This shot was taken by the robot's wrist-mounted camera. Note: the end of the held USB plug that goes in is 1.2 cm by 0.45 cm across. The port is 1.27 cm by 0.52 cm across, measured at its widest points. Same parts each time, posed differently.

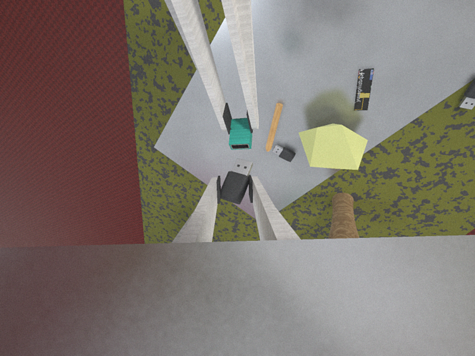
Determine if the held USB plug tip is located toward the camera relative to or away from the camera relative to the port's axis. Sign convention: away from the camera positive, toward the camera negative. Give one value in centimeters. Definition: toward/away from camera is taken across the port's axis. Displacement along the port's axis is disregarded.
-0.2
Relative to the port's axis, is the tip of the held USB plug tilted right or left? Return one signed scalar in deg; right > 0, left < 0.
16
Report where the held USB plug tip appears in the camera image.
(245, 161)
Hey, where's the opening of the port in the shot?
(240, 146)

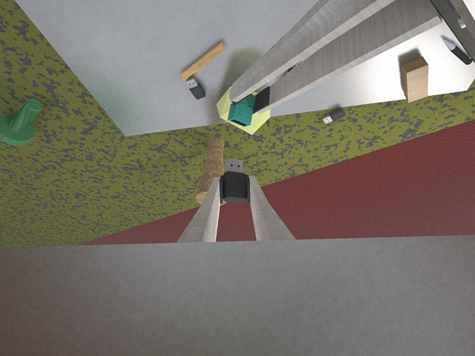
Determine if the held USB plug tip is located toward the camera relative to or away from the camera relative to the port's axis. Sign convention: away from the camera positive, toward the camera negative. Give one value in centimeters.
0.0
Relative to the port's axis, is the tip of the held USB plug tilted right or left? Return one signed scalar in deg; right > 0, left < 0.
-10
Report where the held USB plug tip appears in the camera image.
(234, 160)
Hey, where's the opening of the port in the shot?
(239, 122)

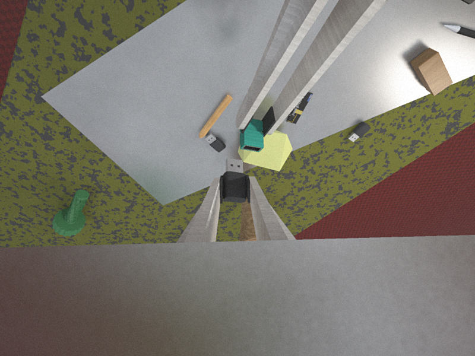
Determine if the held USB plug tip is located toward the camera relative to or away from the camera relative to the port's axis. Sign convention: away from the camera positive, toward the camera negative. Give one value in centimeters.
-0.1
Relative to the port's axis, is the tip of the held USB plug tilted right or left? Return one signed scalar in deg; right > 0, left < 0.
-1
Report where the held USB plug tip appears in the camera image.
(234, 160)
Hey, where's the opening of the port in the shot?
(251, 148)

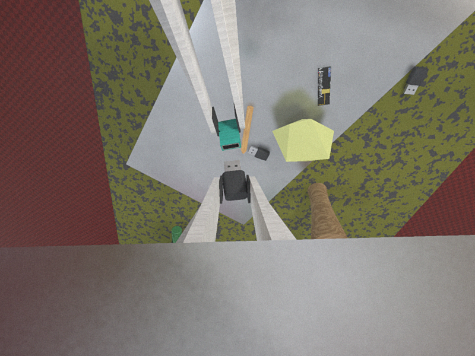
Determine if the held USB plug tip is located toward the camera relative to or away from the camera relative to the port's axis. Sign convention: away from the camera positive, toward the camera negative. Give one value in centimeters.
-0.4
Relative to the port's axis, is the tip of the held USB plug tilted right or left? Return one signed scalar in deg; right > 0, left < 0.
-1
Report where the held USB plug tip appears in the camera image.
(231, 162)
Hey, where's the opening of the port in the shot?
(230, 146)
